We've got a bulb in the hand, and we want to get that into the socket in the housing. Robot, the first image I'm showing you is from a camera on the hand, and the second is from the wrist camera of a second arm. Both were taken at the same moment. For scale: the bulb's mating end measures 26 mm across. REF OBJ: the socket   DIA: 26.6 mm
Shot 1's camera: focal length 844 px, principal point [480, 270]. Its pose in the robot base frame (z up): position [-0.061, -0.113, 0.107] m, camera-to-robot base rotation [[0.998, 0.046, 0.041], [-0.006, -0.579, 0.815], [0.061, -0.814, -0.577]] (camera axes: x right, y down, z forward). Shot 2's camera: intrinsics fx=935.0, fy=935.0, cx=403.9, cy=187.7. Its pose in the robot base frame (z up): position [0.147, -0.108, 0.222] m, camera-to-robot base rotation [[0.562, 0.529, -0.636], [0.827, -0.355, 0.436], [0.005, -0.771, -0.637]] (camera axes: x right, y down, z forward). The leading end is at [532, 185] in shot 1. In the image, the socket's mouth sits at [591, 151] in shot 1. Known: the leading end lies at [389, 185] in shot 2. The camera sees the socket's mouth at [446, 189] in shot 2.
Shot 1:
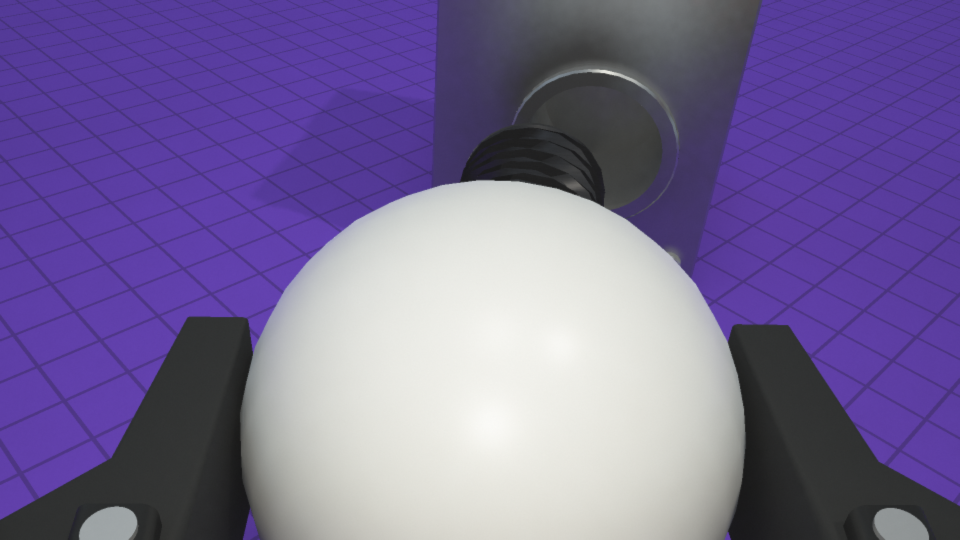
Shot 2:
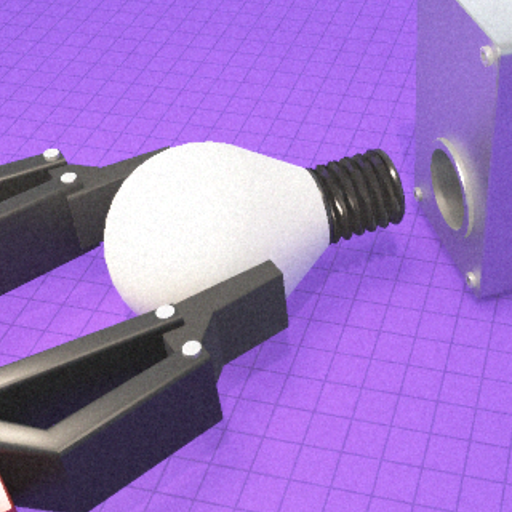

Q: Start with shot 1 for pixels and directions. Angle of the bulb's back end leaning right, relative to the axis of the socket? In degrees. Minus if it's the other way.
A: 4.8
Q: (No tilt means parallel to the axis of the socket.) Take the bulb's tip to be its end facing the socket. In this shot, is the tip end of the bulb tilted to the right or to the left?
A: It's tilted to the left.
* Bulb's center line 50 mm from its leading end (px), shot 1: [500, 370]
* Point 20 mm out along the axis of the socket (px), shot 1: [579, 202]
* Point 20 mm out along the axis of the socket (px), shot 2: [387, 204]
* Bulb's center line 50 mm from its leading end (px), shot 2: [239, 230]
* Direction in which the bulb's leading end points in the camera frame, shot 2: [0.90, -0.27, 0.34]
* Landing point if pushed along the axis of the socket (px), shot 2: [435, 174]
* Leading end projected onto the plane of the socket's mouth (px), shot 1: [546, 146]
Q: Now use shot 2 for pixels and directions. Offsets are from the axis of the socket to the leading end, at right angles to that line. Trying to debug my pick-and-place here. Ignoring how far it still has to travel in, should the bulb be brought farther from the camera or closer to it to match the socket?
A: Closer
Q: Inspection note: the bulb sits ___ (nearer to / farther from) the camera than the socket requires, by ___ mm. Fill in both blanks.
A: Farther from, 7 mm
